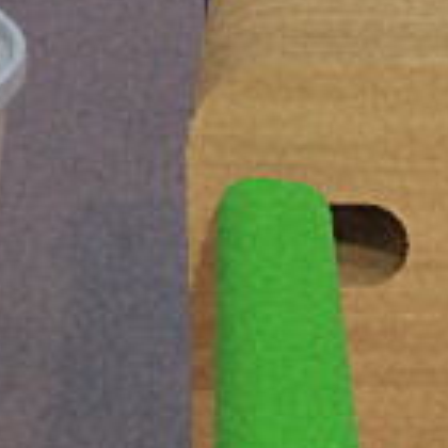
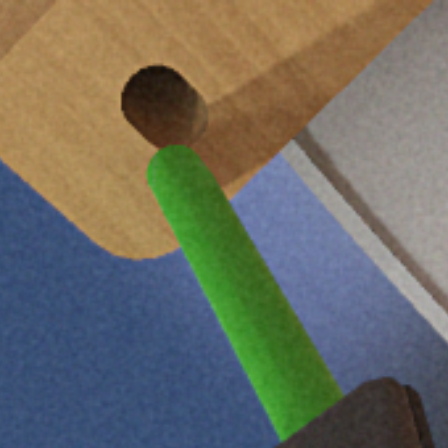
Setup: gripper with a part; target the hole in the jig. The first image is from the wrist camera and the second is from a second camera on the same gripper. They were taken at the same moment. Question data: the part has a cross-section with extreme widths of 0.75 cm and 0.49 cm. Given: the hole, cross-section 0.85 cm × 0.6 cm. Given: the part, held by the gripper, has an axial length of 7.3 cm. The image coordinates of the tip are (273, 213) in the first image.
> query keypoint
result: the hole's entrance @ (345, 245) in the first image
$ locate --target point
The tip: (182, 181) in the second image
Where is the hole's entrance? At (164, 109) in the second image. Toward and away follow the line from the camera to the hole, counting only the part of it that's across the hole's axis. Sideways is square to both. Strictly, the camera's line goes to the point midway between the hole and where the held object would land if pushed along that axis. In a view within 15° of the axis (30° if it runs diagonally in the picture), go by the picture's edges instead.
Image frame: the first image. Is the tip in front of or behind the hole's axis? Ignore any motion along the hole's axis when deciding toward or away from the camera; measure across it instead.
In front
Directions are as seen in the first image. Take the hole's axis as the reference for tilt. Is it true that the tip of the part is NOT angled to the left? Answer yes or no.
no
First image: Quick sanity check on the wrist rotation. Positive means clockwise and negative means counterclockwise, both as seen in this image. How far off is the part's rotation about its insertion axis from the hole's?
8°
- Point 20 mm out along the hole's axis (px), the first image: (351, 363)
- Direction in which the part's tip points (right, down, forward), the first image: [-0.04, -0.37, 0.93]
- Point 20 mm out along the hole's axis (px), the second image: (223, 205)
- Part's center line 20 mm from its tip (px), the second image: (237, 280)
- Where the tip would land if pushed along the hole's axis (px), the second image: (175, 170)
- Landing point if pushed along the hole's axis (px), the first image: (274, 201)
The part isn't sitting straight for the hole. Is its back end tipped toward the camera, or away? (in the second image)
Toward
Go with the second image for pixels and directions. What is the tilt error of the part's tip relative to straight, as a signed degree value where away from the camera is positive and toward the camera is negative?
+2°
